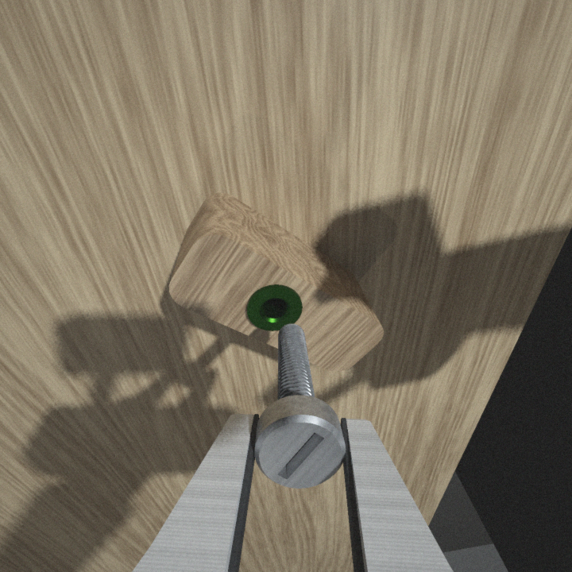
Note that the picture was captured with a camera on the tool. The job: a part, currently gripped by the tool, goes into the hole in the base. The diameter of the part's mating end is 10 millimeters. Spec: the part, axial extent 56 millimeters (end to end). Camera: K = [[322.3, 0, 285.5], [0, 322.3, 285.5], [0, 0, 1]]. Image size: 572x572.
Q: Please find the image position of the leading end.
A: x=291, y=335
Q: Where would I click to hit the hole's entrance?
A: x=274, y=310
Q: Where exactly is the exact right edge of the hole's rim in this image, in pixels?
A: x=287, y=308
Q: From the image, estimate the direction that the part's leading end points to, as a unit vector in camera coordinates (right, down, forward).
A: [-0.02, -0.30, 0.95]
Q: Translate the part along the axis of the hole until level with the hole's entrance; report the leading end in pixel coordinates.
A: x=284, y=298
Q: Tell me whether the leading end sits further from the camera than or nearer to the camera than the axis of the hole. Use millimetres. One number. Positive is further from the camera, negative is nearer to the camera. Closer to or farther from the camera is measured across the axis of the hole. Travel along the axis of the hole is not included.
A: -5
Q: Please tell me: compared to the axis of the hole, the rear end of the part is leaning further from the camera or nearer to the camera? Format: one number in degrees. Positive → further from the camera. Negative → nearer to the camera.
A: -18.1
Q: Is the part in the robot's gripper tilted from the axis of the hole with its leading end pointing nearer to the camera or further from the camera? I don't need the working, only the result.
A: further
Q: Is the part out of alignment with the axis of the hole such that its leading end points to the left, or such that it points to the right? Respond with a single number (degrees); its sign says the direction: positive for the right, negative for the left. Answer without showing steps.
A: +3.4
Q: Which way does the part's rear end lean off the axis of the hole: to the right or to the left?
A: left
